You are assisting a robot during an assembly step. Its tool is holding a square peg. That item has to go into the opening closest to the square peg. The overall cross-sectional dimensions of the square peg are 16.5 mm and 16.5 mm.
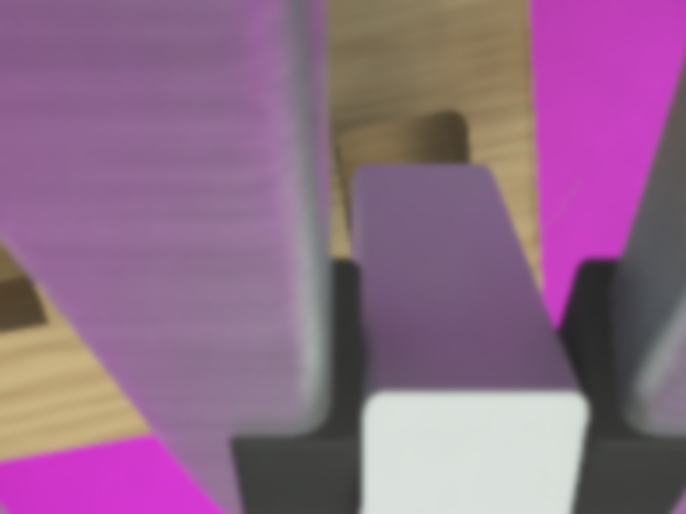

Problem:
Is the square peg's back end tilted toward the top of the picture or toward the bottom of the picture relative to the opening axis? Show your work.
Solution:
Leading end at [420, 241]
50 mm back along its center line: [456, 431]
If it were straight, that would be at [462, 411]
The difference has a component of 20.3 px toward the bottom of the picture
At about 11.35 px/mm, that's 20.3 / 11.35 = 1.8 mm
Its back end leans asin(1.8 / 50) = 2° that way, so its leading end points toward the top of the picture
=> down

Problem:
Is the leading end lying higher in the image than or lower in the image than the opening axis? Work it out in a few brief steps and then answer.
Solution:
Leading end at [420, 241], opening at [407, 194]
Gap along the axis ≈ 31.6 mm
Pushed straight in, it lands at [404, 177]
Its miss has a component of 16.7 px toward the top of the picture
Scale that way ≈ 7.8 px/mm
Offset = 16.7 / 7.8 = 2.1 mm
=> higher

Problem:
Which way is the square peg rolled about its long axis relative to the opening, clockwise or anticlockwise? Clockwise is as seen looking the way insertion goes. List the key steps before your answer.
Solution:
Across its leading end, its midline runs from [351, 241] to [488, 241]
Matched to the opening, that would run from [352, 254] to [488, 228]
So it's rolled about 10° clockwise
=> clockwise

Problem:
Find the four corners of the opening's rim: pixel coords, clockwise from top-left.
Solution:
[332, 133], [466, 105], [478, 251], [354, 274]

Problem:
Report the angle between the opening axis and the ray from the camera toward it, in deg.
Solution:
14 deg

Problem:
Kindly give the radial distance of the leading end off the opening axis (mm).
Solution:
2.2 mm
